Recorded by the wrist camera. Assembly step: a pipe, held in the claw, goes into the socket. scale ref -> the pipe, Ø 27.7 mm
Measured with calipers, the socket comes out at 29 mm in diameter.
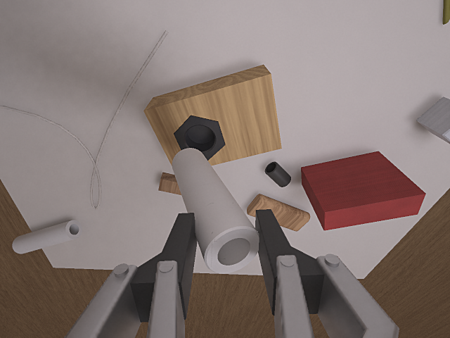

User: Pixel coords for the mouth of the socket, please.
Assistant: (200,139)
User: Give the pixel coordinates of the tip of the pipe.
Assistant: (189,164)
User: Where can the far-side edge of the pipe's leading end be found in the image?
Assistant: (188,179)
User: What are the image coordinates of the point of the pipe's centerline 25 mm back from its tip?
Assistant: (196,178)
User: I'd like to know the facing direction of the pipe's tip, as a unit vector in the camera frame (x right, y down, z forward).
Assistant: [-0.34, -0.43, 0.84]
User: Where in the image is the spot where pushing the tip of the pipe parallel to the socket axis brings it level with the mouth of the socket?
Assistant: (193,138)
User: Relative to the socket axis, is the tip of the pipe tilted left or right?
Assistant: left
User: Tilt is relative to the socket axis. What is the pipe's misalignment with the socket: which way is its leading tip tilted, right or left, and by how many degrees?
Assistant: Left, 16 degrees
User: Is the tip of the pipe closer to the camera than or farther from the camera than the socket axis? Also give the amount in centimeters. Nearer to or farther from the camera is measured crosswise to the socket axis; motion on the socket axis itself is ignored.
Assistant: 0.00 cm
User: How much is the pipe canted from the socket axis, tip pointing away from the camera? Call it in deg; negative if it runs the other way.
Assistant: 13
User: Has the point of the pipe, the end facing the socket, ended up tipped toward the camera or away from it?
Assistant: Away from it
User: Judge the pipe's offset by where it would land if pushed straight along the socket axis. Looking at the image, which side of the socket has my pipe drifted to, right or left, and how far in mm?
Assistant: Left, 6.3 mm
